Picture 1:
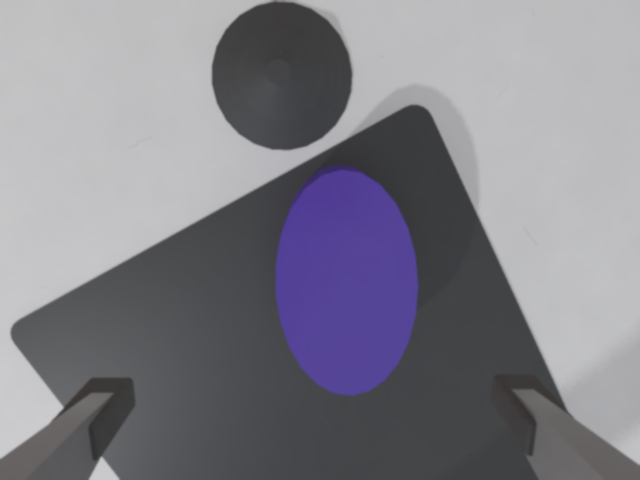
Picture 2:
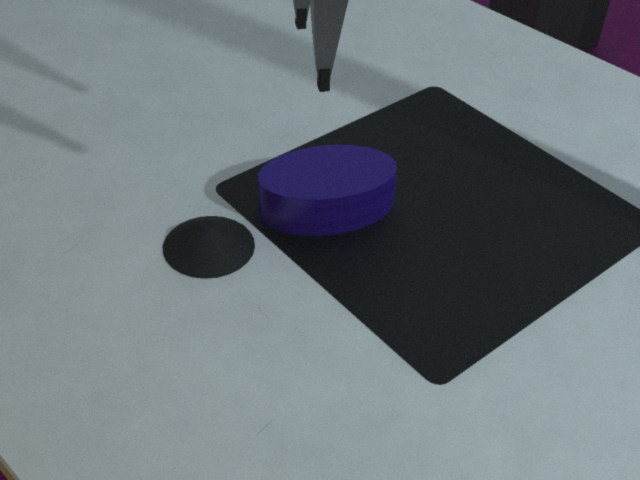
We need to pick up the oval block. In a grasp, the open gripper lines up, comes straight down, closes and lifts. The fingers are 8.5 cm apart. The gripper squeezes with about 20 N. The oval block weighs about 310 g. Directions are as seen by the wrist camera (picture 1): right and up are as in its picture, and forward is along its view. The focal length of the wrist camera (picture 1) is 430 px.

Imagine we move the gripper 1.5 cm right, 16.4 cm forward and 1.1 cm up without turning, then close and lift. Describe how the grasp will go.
It's held firmly, and lifts cleanly.

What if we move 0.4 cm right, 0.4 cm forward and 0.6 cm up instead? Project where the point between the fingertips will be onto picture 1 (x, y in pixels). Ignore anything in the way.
[329, 360]

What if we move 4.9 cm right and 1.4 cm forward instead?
[497, 372]

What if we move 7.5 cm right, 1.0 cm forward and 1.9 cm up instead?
[602, 302]

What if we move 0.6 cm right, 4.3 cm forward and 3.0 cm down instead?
[332, 433]

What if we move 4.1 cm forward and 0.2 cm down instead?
[315, 353]

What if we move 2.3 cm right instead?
[408, 390]

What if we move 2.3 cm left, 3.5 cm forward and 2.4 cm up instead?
[244, 276]

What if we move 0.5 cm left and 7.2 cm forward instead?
[304, 328]
